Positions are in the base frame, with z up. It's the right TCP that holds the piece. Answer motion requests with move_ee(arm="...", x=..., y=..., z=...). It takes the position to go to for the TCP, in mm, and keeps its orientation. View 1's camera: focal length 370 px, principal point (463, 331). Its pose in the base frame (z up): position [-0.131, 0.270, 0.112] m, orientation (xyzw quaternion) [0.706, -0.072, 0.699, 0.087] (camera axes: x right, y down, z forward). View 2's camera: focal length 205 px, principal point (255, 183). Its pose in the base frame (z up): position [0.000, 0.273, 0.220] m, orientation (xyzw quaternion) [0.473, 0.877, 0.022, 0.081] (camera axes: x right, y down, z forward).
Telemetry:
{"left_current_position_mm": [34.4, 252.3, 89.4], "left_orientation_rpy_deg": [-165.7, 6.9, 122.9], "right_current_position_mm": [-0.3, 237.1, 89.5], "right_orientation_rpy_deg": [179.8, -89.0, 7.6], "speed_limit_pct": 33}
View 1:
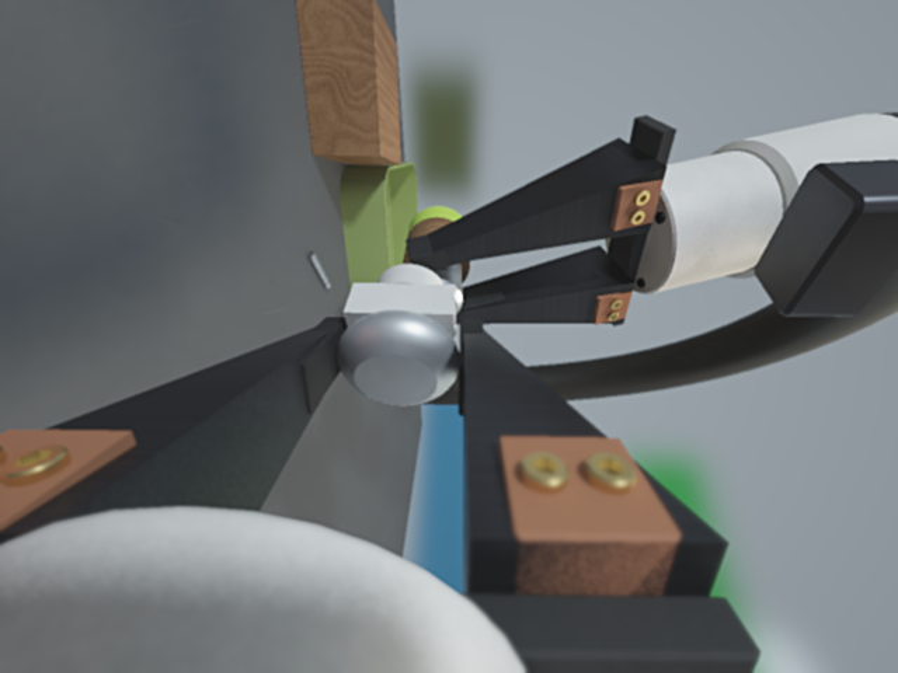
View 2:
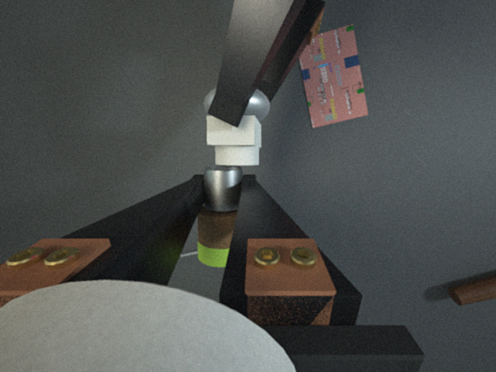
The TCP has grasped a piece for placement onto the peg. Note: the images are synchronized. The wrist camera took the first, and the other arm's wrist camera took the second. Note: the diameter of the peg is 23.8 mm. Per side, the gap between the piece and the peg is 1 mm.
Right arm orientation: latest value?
[179.8, -89.0, 7.6]
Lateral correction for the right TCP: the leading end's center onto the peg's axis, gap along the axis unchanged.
move_ee(arm="right", x=3.3, y=231.6, z=98.4)
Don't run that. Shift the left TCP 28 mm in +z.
move_ee(arm="left", x=34.4, y=252.3, z=117.4)
